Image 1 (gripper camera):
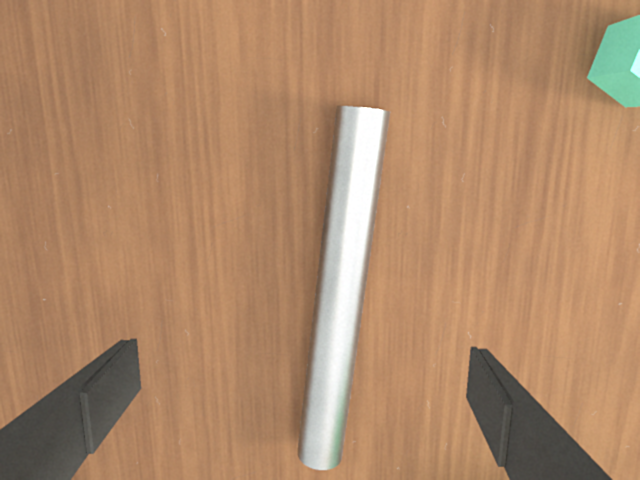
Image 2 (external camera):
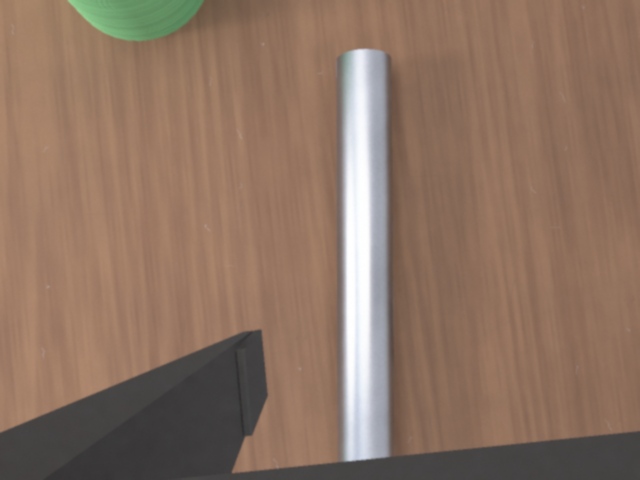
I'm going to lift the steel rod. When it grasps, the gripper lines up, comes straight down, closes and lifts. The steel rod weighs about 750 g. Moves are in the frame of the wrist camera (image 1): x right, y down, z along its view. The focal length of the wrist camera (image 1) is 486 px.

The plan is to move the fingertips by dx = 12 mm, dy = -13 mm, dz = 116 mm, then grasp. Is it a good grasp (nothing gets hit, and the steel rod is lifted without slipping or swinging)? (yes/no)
yes

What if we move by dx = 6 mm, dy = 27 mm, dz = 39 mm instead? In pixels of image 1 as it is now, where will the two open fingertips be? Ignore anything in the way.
(194, 408) and (451, 415)

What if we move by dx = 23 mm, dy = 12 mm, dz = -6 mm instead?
(214, 411) and (557, 421)

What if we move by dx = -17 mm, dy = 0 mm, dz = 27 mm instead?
(121, 343) and (394, 350)

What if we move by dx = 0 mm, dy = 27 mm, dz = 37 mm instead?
(176, 410) and (436, 418)
